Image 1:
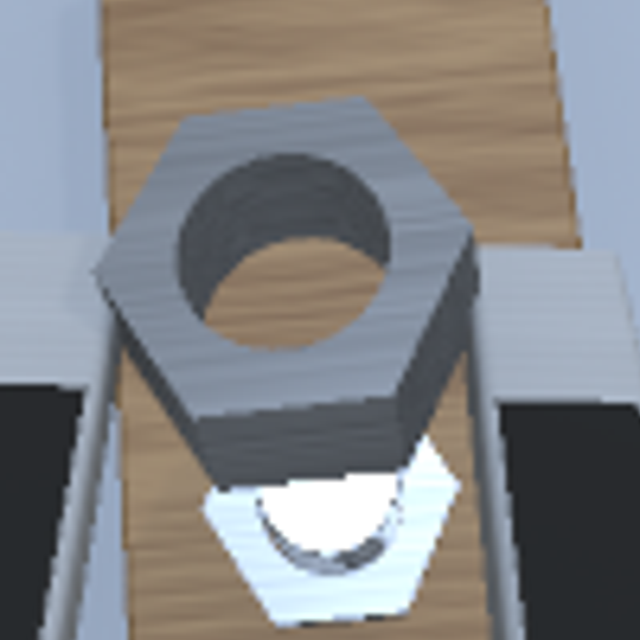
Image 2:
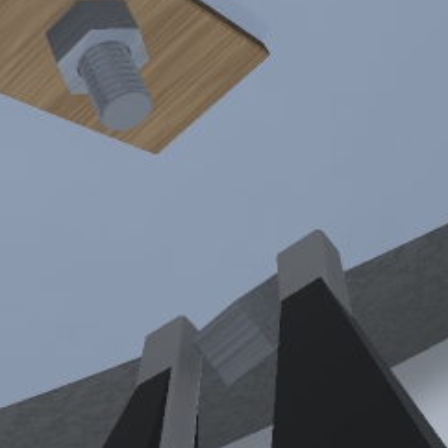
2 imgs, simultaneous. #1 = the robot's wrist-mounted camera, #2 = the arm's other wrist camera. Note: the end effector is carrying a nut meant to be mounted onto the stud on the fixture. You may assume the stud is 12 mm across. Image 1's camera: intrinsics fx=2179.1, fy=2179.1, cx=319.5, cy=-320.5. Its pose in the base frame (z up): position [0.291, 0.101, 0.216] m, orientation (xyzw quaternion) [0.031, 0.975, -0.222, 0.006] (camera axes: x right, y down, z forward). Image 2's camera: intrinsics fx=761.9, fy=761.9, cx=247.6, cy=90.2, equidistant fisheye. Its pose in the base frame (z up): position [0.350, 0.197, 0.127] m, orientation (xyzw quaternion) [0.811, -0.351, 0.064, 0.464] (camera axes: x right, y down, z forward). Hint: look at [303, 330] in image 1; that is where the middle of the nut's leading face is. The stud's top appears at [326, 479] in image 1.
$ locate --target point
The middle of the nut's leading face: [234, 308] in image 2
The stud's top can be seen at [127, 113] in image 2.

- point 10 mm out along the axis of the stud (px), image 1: [323, 466]
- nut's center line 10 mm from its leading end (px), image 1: [283, 250]
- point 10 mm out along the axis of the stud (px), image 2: [144, 149]
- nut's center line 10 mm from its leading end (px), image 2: [269, 351]
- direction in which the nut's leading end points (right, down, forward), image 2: [-0.62, -0.73, 0.30]
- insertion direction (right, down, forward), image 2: [-0.43, -0.71, 0.56]
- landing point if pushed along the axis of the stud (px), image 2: [140, 118]
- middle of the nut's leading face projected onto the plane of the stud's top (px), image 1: [321, 425]

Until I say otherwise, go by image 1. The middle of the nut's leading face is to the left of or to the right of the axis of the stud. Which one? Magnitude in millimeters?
left, 0.4 mm

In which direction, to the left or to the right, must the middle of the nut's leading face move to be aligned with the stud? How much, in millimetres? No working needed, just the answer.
right, 0.4 mm

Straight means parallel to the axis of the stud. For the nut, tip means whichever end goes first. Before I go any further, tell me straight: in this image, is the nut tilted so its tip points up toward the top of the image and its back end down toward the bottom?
No

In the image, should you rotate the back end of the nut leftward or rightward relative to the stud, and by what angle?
Rightward, 5°

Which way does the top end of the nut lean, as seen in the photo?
Left

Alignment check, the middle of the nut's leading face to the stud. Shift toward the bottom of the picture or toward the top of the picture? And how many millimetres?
down, 4.1 mm

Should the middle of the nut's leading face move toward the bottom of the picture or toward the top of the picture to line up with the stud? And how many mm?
down, 4.1 mm
